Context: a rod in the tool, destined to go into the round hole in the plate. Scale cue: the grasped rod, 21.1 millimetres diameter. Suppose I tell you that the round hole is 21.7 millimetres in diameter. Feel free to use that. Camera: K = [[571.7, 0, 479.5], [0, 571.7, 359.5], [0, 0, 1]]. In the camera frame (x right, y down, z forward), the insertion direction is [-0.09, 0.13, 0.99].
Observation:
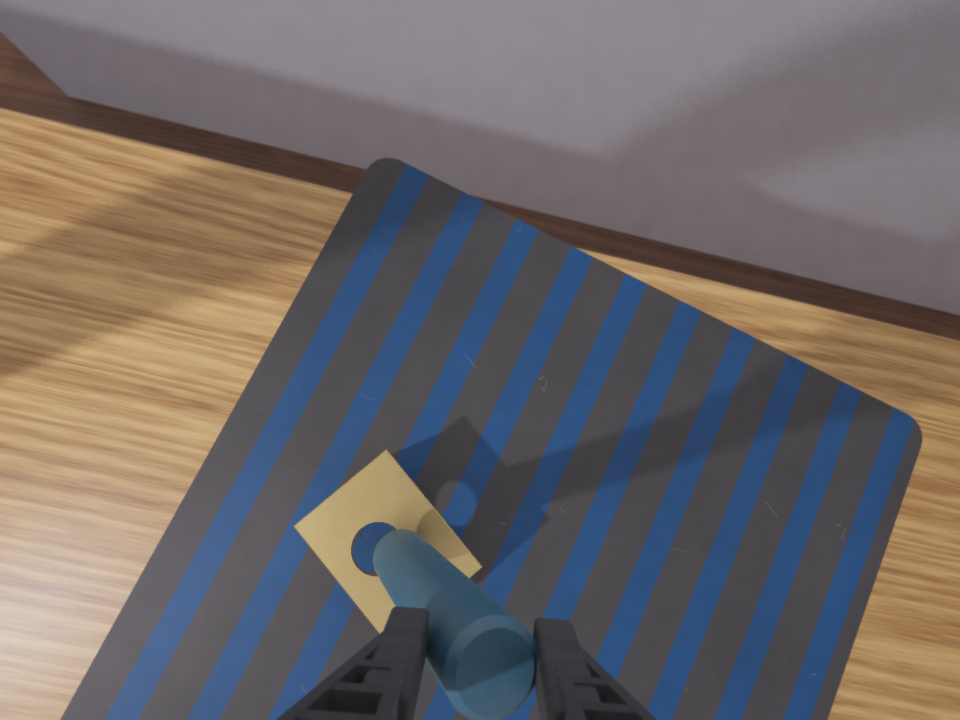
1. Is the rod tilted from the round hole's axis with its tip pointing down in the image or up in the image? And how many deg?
up, 1°
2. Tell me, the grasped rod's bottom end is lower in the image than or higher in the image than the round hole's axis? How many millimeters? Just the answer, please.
0 mm
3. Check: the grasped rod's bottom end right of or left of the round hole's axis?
right
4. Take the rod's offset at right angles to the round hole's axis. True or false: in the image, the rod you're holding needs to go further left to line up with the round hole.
True
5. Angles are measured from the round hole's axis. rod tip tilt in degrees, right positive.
-13
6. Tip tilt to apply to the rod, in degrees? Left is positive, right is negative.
-13°
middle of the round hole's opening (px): (377, 548)
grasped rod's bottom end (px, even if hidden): (399, 556)
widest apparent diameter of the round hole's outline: 55 px
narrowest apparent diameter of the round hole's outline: 52 px
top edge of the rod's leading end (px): (400, 533)
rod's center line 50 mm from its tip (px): (429, 591)
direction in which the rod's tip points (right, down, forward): [-0.31, 0.11, 0.94]
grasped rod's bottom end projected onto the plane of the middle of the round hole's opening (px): (401, 549)
